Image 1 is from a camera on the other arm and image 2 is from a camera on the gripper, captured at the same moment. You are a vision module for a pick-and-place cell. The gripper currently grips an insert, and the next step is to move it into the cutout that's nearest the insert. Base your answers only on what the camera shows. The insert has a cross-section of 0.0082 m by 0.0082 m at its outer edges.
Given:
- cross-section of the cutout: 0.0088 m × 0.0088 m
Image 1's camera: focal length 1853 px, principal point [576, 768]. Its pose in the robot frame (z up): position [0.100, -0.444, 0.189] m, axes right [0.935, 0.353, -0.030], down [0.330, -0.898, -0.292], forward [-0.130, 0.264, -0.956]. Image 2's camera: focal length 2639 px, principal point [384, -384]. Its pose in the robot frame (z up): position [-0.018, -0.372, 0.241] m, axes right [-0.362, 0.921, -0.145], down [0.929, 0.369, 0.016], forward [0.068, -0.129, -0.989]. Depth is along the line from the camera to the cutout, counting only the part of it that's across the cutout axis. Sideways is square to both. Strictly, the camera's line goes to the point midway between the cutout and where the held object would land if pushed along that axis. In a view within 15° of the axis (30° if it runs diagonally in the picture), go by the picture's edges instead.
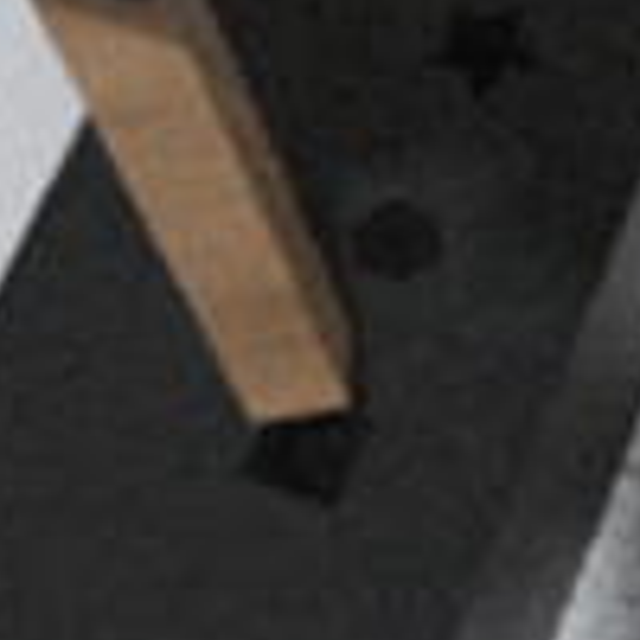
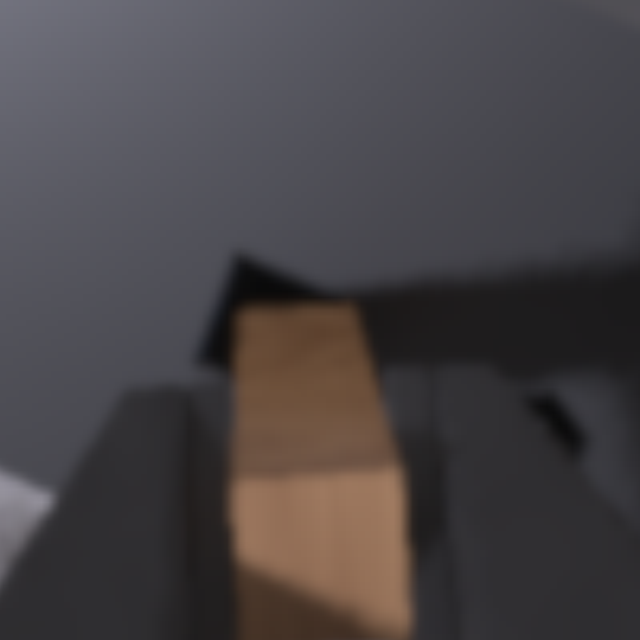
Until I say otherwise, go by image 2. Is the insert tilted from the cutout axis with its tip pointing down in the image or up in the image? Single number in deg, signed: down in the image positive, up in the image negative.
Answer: 9
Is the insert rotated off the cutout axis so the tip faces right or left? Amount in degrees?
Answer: 11° left
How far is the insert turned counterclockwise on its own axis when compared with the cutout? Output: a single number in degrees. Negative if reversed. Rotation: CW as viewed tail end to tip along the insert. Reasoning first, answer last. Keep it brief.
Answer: Across its tip, its midline runs from [242, 370] to [354, 362]
Matched to the cutout, that would run from [246, 345] to [350, 387]
So it's rolled about 25° counterclockwise
Answer: 25
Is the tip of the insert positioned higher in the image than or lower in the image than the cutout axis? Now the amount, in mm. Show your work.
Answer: Tip at [298, 366], cutout at [271, 332]
Gap along the axis ≈ 6.2 mm
Pushed straight in, it lands at [313, 341]
Its miss has a component of 7.6 px down in the image
Scale that way ≈ 13.21 px/mm
Offset = 7.6 / 13.21 = 0.6 mm
Answer: 0.6 mm lower
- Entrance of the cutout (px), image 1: [305, 444]
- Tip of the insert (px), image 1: [301, 374]
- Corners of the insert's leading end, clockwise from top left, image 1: [255, 345], [348, 328], [348, 405], [252, 421]
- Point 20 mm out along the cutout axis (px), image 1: [260, 322]
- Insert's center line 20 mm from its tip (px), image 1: [216, 198]
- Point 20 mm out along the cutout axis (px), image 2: [216, 416]
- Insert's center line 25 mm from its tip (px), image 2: [305, 424]
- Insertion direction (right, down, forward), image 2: [0.14, -0.02, 0.99]
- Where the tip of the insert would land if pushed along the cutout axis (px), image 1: [313, 410]
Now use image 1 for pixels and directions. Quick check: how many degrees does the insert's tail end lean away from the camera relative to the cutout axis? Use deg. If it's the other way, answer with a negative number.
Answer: 13
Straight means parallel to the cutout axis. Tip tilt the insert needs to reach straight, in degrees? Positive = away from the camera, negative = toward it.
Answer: +13°
